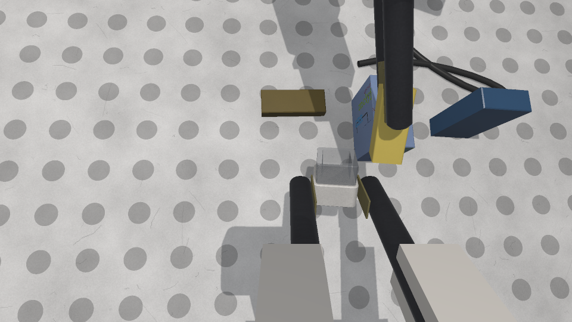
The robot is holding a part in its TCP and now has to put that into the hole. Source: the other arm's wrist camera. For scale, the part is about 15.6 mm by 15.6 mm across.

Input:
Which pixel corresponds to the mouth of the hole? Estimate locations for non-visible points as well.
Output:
(336, 156)
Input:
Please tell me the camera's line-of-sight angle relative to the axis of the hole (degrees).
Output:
63
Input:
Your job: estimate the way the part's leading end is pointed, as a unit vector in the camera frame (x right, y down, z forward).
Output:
[-0.01, 0.91, 0.42]
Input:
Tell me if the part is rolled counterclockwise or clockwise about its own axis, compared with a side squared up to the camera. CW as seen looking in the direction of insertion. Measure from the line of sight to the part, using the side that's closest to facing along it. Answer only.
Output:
Counterclockwise
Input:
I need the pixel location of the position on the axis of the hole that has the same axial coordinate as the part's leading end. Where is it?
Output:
(336, 155)
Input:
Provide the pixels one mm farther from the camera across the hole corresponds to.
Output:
0.8
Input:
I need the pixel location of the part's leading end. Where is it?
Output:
(384, 157)
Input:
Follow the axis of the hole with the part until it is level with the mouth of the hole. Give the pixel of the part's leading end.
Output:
(384, 158)
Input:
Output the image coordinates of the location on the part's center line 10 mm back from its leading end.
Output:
(387, 141)
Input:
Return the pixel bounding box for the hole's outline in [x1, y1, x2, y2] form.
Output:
[322, 149, 352, 163]
